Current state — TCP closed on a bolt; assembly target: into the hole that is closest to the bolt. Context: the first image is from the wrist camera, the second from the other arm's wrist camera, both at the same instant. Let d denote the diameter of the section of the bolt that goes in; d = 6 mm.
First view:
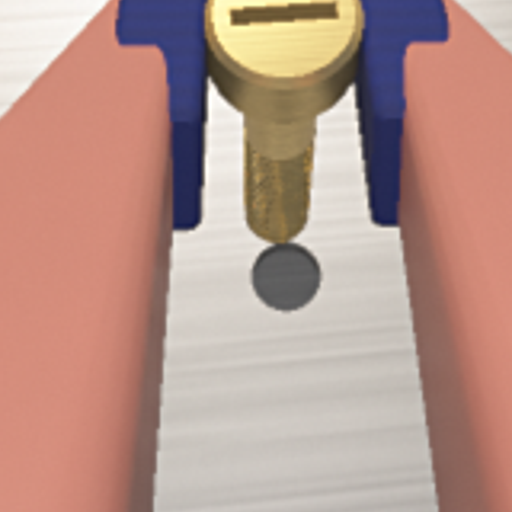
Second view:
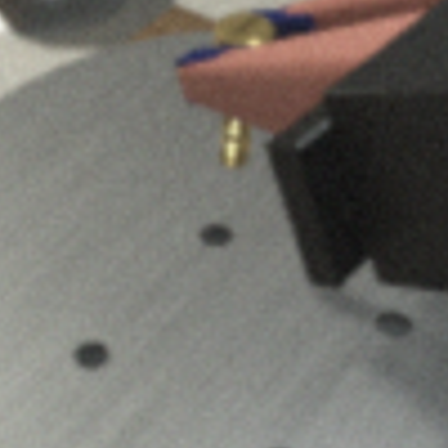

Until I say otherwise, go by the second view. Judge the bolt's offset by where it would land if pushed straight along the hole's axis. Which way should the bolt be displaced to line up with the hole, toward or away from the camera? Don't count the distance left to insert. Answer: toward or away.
away
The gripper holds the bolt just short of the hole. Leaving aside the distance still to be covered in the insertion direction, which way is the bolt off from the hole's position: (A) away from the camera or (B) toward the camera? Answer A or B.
B
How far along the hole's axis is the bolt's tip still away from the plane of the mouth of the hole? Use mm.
24.8 mm
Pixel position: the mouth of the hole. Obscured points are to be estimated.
(216, 235)
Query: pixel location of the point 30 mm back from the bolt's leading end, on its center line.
(244, 38)
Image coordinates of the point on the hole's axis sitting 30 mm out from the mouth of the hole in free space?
(223, 128)
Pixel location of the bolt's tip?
(234, 160)
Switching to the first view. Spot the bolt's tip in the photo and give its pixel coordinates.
(276, 212)
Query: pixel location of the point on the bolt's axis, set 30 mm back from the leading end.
(283, 32)
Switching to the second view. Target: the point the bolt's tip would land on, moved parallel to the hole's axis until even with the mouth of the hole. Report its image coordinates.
(227, 247)
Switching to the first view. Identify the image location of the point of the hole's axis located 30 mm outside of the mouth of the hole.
(293, 139)
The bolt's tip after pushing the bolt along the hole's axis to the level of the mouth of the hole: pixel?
(272, 317)
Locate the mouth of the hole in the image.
(286, 275)
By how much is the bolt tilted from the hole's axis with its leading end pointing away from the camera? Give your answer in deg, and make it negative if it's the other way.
0.0
